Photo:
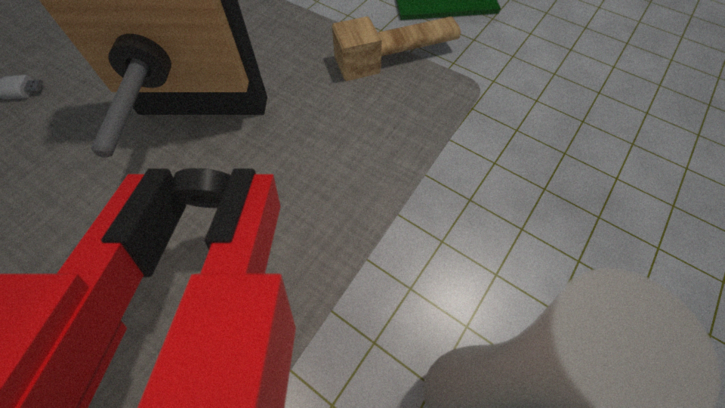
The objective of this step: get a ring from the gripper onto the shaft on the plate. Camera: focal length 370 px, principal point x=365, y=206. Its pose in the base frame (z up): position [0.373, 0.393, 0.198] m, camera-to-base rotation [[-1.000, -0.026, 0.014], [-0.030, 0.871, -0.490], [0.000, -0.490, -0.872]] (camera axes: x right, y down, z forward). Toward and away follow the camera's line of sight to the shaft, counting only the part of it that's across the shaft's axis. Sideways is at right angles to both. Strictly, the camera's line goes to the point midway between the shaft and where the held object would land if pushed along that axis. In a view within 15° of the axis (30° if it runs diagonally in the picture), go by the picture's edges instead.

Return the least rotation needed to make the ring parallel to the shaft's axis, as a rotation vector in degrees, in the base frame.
[13, 0, -1]

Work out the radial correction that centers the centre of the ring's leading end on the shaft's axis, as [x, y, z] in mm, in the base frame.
[38.2, 1.1, 4.5]

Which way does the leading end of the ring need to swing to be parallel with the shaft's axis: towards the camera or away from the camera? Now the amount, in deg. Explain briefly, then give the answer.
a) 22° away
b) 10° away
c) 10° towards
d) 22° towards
Leading end at x=207, y=179
10 mm back along its center line: x=204, y=206
If it were straight, that would be at x=201, y=203
The difference has a component of 2.4 px away from the camera
At about 1.38 px/mm, that's 2.4 / 1.38 = 1.7 mm
Its back end leans asin(1.7 / 10) = 10° that way, so its leading end points towards the camera
So: b

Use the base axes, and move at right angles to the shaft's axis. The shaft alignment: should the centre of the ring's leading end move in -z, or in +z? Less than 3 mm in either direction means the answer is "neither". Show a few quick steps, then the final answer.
Move right ≈ -33.9 mm, along [-0.82, -0.02, -0.57]
Move away from the camera ≈ 18.2 mm, along [0.57, 0.02, -0.82]
z: -33.9 × -0.57 + 18.2 × -0.82 = 4.4 mm
So: +z

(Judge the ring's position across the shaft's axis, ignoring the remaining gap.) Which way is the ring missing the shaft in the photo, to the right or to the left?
It's missing it to the right.

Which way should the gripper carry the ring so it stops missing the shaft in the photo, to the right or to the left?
It should carry it to the left.

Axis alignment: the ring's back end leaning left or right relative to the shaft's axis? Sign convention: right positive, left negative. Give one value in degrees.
+8

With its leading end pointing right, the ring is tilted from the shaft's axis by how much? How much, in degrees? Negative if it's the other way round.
-8
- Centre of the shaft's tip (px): x=101, y=153
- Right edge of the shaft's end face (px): x=108, y=156
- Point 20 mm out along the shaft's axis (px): x=79, y=202
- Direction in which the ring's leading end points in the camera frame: [-0.01, -0.96, 0.29]
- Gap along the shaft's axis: 7.9 mm
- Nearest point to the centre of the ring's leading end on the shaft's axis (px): x=93, y=172
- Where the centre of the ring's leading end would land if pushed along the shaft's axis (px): x=212, y=161
